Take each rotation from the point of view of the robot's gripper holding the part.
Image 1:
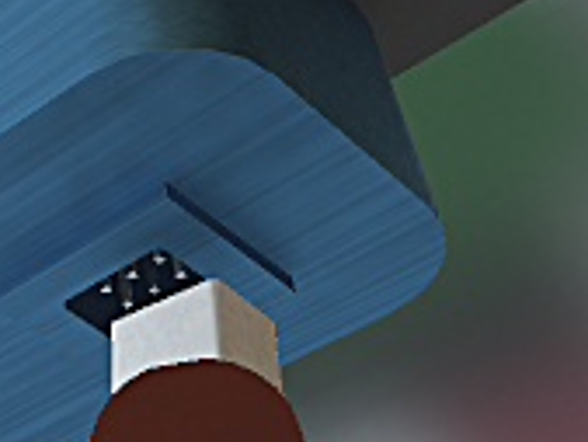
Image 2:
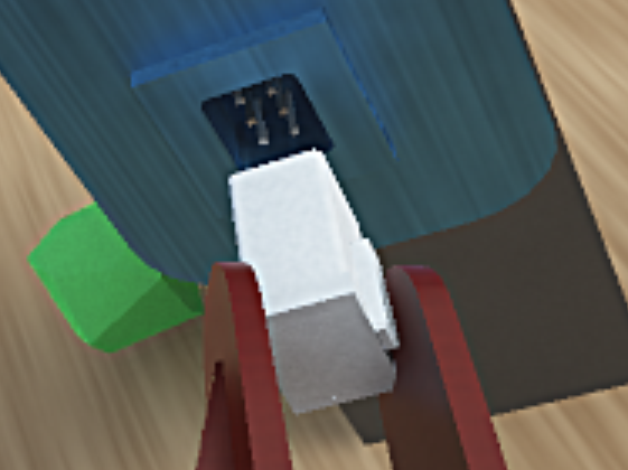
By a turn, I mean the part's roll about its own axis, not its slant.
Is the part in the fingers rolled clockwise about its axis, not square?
No
